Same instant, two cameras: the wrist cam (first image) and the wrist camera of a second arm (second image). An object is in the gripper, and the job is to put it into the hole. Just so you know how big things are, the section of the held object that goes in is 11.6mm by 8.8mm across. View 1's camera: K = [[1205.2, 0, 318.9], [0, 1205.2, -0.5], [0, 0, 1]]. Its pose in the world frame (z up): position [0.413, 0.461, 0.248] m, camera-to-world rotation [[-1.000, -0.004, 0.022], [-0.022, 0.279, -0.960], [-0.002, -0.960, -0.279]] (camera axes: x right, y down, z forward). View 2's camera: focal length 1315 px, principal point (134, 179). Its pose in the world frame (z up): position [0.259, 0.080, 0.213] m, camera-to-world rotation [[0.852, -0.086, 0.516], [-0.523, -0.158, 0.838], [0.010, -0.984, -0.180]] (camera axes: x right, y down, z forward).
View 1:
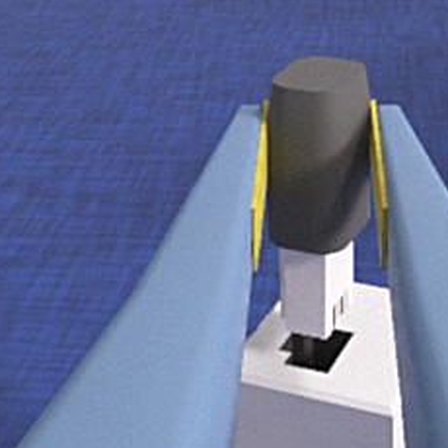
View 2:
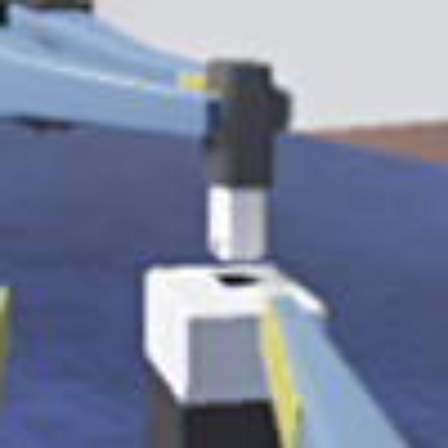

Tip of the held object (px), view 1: (319, 317)
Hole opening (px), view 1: (319, 348)
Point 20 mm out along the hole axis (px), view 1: (319, 232)
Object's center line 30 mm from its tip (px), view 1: (319, 136)
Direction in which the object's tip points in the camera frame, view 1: [0.00, 0.96, 0.27]
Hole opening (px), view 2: (234, 280)
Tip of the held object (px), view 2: (234, 253)
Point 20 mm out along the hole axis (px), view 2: (236, 186)
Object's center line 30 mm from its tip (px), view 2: (238, 111)
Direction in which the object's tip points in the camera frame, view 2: [-0.01, 0.98, 0.19]
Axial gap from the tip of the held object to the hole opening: 5.6 mm
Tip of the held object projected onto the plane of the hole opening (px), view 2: (233, 279)
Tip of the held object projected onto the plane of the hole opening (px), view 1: (319, 348)
